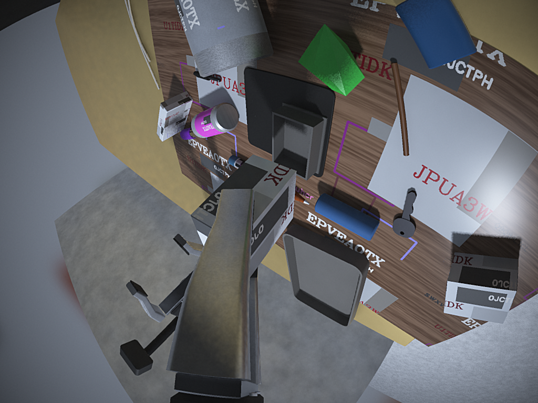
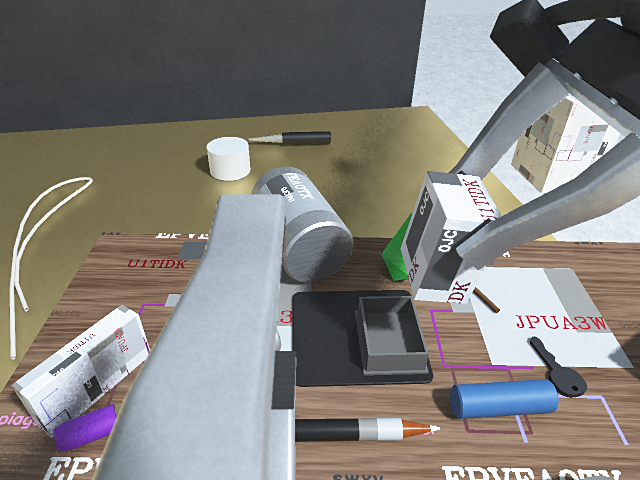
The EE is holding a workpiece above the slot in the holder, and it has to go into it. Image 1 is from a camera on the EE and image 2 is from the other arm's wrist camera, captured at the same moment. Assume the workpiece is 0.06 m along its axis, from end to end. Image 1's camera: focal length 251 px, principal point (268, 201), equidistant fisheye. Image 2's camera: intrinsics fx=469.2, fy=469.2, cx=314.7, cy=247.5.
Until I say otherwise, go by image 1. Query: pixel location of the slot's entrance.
(290, 147)

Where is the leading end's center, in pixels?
(274, 187)

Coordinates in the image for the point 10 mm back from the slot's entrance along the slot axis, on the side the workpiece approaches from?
(282, 152)

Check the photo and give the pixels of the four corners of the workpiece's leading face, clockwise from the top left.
(254, 154), (296, 170), (292, 216), (257, 200)

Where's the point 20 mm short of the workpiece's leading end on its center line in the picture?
(258, 206)

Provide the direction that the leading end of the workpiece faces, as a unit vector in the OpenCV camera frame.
[0.53, -0.64, 0.55]

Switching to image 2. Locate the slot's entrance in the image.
(391, 323)

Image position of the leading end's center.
(431, 275)

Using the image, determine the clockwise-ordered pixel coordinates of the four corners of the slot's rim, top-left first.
(362, 298), (410, 297), (425, 352), (370, 353)

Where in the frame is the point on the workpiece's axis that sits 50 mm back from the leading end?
(458, 210)

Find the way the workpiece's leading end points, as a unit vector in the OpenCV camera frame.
[-0.14, 0.76, 0.63]

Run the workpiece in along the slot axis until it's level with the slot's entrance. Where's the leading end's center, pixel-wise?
(420, 324)

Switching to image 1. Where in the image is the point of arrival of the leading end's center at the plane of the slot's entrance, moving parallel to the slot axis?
(310, 157)

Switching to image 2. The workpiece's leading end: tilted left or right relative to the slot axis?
Left

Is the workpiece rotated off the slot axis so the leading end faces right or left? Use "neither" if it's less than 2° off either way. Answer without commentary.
Left
